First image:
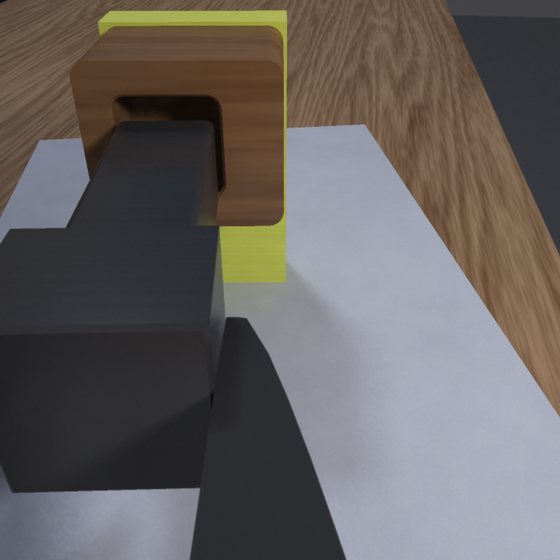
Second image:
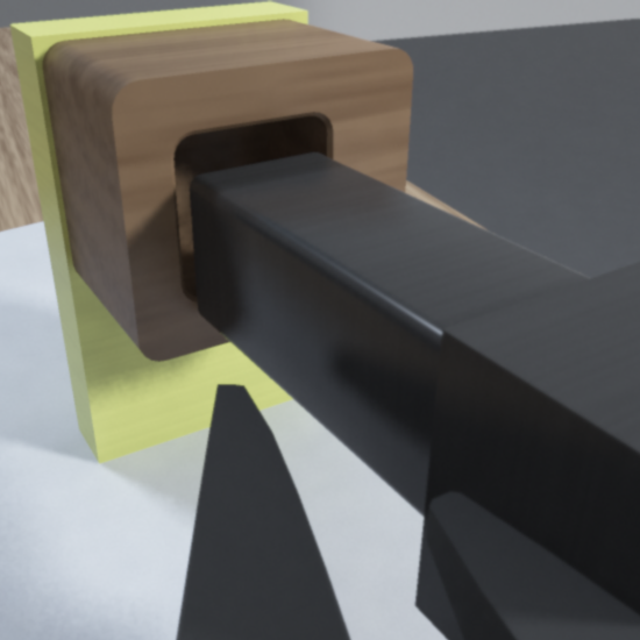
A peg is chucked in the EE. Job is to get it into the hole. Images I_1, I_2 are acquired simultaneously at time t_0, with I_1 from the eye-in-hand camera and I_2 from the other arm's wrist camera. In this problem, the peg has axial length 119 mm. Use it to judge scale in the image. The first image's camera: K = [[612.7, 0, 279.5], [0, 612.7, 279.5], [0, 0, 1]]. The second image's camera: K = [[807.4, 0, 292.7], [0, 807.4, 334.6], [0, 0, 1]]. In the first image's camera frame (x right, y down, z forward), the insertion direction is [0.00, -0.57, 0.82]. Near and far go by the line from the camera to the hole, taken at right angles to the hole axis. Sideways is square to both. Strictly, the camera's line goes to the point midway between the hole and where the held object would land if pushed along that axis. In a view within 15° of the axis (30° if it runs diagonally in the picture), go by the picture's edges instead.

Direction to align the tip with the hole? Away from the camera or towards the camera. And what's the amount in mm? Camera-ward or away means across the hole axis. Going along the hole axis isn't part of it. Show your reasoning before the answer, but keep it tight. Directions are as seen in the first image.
The first image: tip at (169, 165), hole at (169, 148)
The second image: tip at (261, 235), hole at (258, 209)
Let g be the gap along the axis, d the offset away from the first image's camera, and s the offset to the right in the first image
s ≈ 2.1 mm
In the first image it looks 5.4 mm out along the axis: 0.42 g + 0.91 d - 0.01 s = 5.4
In the second image it looks 3.8 mm out along the axis: 0.56 g + 0.23 d + 0.8 s = 3.8
Solving: g = 1.7 mm, d = 5.2 mm
Answer: 5.2 mm towards

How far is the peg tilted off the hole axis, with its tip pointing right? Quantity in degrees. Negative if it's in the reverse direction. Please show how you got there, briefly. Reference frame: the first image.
Tip at (169, 165)
50 mm back along its center line: (149, 238)
If it were straight, that would be at (144, 238)
The difference has a component of 5.1 px right
At about 3.55 px/mm, that's 5.1 / 3.55 = 1.4 mm
Its tail end leans asin(1.4 / 50) = 2° that way, so its tip points left
Answer: -2

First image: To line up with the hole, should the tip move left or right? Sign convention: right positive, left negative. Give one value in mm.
-2.1
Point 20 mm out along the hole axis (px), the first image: (160, 173)
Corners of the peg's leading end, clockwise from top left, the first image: (116, 121), (213, 120), (218, 206), (129, 207)
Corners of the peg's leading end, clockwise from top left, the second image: (188, 176), (324, 150), (322, 285), (198, 320)
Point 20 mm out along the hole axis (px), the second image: (304, 240)
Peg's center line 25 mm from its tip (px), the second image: (324, 277)
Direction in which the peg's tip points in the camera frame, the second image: [-0.53, -0.42, 0.74]
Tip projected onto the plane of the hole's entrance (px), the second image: (257, 233)
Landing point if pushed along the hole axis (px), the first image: (170, 163)

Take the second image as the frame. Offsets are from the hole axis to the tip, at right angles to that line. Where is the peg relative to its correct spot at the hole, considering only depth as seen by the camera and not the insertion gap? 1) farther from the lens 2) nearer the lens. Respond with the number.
1

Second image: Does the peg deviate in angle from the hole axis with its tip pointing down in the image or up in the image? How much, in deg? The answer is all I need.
1° down
